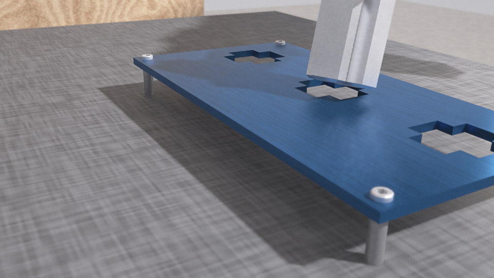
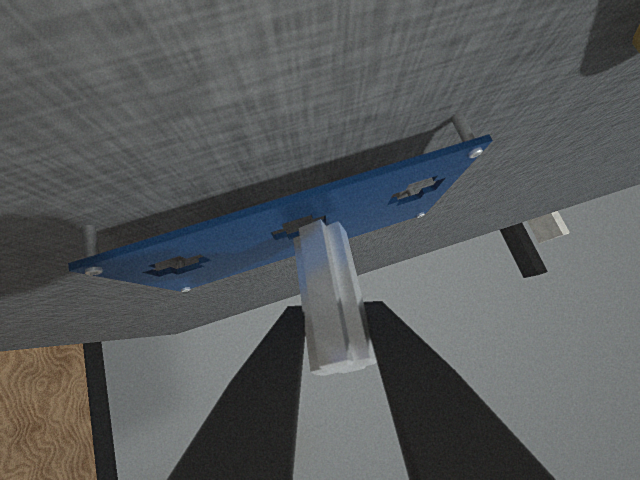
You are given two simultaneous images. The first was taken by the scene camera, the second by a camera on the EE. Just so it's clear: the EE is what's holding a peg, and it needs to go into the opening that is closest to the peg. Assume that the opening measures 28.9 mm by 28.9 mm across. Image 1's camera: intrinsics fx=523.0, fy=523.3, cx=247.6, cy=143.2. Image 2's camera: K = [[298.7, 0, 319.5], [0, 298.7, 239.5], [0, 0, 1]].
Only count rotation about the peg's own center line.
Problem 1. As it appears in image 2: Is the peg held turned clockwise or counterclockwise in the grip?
Counterclockwise
